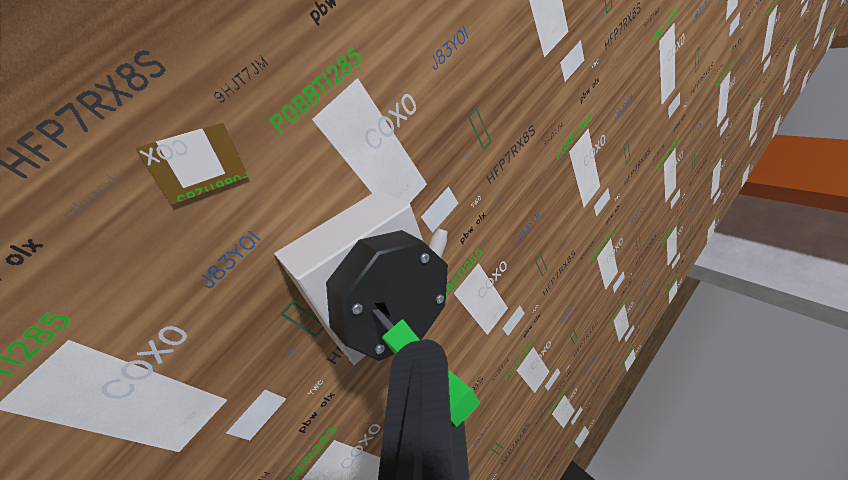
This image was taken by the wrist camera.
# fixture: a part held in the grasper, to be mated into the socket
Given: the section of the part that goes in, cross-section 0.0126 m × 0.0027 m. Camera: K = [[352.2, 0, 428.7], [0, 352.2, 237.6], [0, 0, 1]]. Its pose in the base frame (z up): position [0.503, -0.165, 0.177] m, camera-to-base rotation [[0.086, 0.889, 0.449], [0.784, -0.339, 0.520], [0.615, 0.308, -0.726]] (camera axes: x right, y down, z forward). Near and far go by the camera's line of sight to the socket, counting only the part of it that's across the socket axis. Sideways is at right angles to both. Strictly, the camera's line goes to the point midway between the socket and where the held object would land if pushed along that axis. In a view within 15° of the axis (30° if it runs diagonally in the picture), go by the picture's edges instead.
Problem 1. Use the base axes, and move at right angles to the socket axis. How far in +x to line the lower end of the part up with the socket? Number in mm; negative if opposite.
-1
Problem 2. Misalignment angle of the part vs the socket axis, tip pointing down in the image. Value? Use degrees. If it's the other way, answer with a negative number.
-4
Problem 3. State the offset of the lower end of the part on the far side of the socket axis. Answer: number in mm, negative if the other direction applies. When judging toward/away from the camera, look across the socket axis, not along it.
-1
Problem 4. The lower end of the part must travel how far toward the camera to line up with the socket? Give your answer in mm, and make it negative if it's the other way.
-1
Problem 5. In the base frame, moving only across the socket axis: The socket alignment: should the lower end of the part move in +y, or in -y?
+y
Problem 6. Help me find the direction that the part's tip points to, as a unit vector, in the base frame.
[-0.06, 0.04, -1.00]
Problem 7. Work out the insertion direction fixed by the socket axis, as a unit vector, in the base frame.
[0.00, 0.00, -1.00]
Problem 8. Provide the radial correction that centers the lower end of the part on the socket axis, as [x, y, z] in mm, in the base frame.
[-0.7, 2.6, 0.0]
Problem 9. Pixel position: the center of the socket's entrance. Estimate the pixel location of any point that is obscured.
(383, 311)
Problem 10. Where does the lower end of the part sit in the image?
(379, 315)
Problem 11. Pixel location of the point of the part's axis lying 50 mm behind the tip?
(446, 388)
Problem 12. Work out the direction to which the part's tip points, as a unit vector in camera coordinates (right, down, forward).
[-0.59, -0.38, 0.72]
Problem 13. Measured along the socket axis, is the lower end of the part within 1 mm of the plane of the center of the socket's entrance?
yes
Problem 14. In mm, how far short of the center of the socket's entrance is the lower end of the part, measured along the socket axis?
1 mm
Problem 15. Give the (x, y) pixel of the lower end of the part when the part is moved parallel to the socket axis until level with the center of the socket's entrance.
(379, 315)
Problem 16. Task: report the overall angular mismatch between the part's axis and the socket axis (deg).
4°
